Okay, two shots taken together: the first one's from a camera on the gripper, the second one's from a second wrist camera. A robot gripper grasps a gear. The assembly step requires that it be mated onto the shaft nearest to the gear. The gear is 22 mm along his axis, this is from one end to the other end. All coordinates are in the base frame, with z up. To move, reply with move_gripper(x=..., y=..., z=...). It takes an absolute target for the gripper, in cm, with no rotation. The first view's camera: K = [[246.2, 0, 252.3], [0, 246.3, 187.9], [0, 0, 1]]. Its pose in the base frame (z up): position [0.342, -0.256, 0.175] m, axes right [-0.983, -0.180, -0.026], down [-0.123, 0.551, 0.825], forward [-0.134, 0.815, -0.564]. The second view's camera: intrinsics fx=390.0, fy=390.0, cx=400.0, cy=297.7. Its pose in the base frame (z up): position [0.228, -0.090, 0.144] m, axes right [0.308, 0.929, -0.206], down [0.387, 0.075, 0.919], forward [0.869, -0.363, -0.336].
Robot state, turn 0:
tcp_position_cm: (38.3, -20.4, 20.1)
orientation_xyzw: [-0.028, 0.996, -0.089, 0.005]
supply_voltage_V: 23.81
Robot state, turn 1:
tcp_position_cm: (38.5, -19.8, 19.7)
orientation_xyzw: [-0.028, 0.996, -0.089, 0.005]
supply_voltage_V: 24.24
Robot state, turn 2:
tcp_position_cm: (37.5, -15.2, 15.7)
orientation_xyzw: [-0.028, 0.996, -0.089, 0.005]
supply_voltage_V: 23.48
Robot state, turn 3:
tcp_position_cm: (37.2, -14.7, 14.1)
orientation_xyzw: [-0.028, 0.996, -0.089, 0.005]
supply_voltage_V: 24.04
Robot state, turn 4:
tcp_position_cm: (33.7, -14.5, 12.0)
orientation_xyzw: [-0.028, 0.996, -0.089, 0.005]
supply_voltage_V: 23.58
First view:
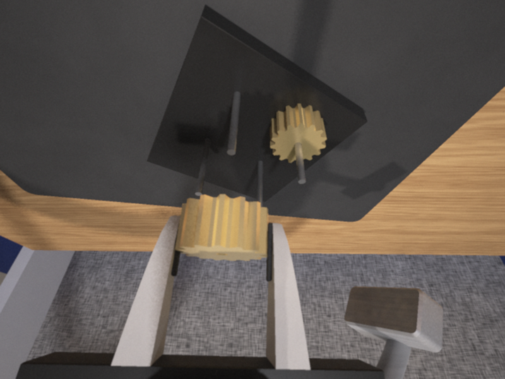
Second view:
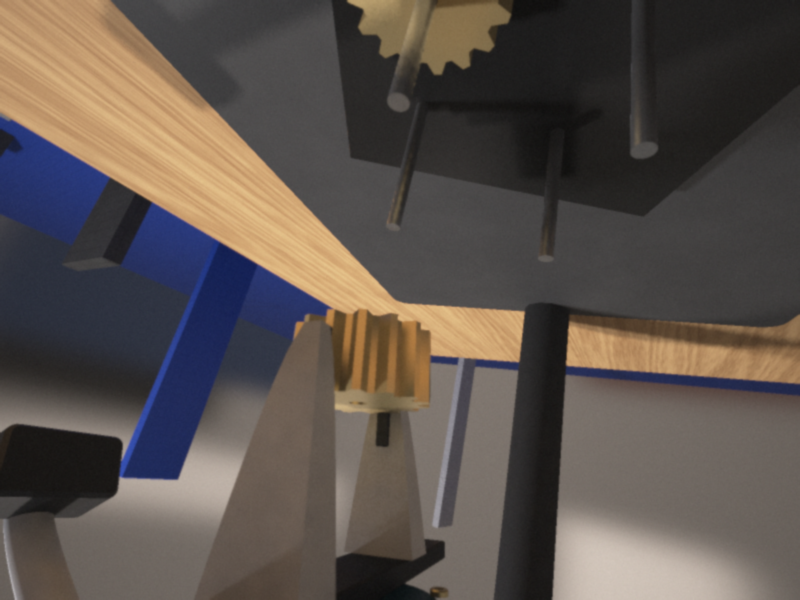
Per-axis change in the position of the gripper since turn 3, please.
(-3.5, 0.2, -2.1)
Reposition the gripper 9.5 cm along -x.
move_gripper(x=24.2, y=-14.5, z=12.0)
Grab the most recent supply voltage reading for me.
23.58 V
